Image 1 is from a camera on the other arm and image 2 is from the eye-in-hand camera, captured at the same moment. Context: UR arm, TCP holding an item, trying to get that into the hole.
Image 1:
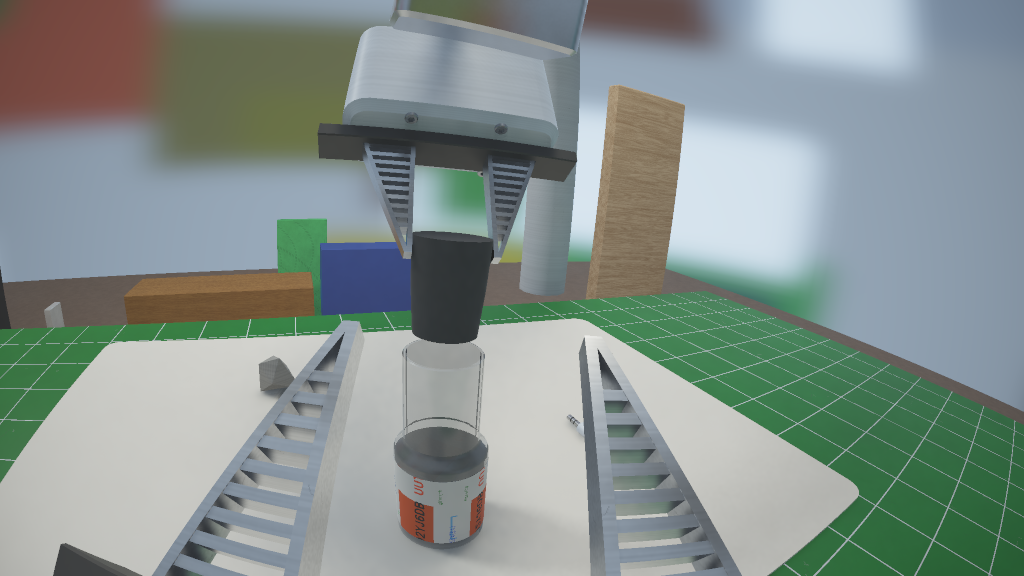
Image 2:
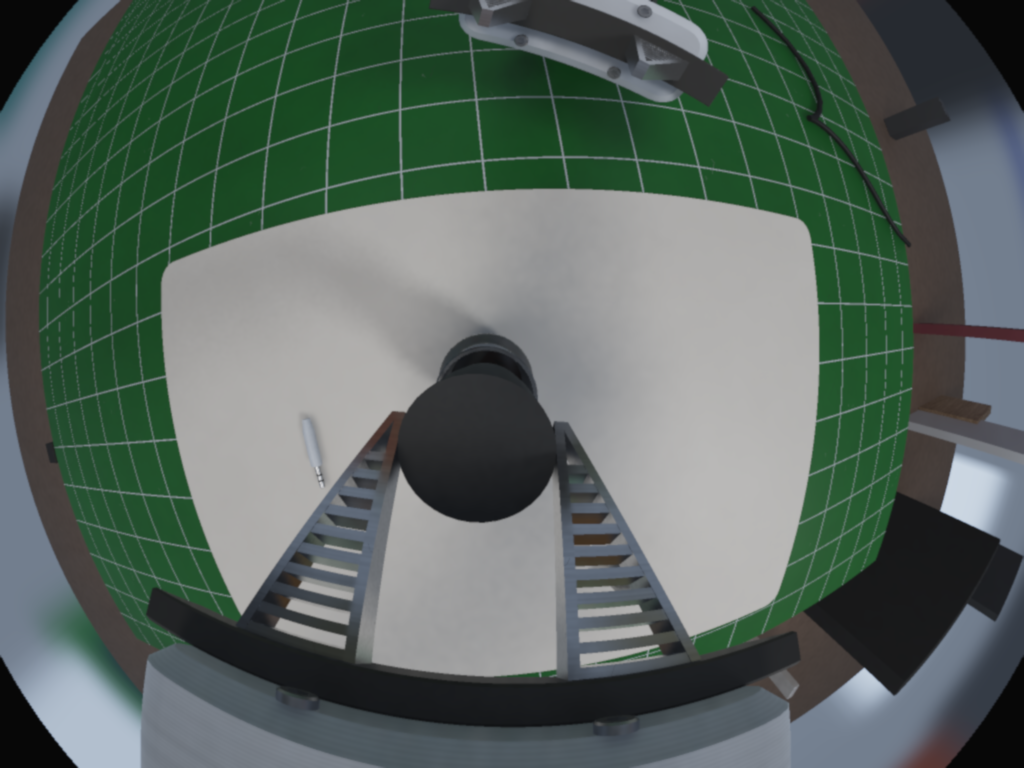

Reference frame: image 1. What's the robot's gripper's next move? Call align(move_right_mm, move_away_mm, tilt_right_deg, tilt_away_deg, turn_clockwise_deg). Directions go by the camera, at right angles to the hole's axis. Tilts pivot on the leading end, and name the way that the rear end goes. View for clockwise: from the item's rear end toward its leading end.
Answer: align(-0.1, -1.0, -2, -3, 0)
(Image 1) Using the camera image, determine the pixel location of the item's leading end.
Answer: [444, 332]
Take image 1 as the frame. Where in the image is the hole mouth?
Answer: [443, 352]
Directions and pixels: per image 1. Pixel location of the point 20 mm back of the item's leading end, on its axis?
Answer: [449, 277]
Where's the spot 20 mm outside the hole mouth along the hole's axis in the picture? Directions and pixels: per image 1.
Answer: [445, 299]
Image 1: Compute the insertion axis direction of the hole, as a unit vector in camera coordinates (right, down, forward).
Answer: [-0.09, 0.96, 0.26]
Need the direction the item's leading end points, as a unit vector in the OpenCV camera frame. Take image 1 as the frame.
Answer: [-0.11, 0.97, 0.20]
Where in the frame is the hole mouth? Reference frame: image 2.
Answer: [485, 398]
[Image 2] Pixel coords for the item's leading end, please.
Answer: [484, 407]
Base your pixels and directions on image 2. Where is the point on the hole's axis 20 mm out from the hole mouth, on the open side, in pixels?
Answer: [485, 413]
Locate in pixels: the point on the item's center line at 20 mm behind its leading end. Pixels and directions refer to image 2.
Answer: [480, 429]
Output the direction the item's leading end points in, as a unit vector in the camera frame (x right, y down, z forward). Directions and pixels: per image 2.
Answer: [-0.03, -0.17, 0.98]
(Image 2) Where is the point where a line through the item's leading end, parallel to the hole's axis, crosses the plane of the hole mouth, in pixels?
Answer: [484, 402]
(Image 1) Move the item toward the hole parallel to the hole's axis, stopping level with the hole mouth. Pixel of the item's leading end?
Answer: [444, 351]
